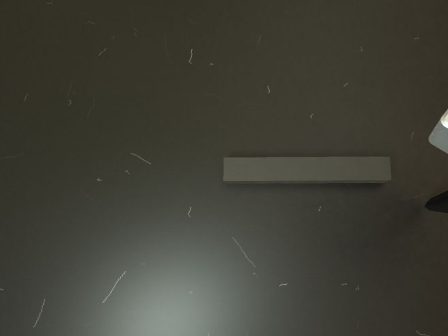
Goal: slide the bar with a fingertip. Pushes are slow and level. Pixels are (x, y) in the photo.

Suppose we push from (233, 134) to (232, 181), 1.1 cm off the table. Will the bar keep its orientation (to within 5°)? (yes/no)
no
